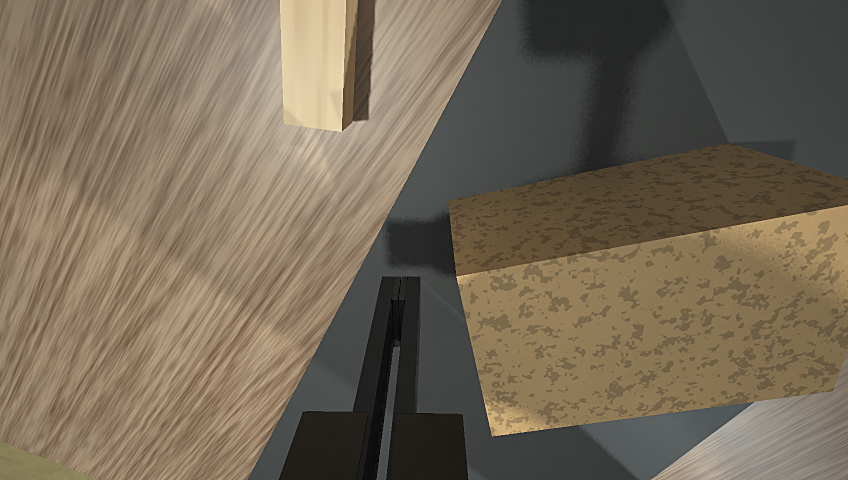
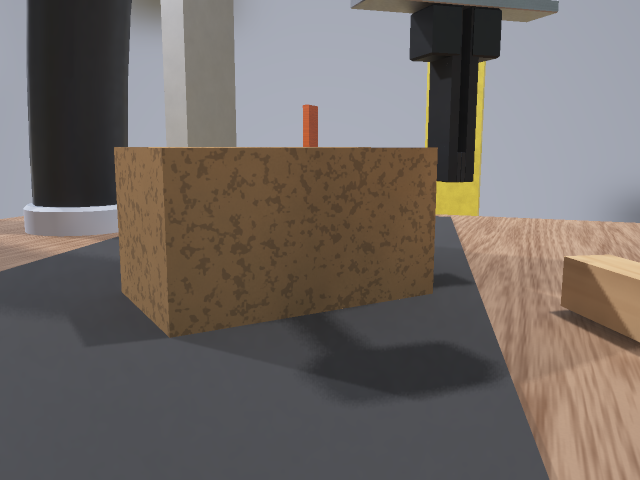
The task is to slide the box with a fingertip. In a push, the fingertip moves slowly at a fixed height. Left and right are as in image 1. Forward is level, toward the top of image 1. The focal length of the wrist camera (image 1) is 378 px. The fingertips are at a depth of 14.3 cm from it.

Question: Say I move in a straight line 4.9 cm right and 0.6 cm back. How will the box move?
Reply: It slides along with almost no turn.

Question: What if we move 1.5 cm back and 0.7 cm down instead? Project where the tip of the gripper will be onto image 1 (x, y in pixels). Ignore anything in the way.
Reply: [404, 319]

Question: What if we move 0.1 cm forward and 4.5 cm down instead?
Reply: [408, 244]

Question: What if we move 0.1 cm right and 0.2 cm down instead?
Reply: [405, 297]

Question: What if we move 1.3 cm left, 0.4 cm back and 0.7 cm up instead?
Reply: [365, 320]

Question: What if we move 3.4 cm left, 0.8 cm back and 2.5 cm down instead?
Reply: [332, 281]

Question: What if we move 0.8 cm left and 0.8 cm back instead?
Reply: [382, 316]
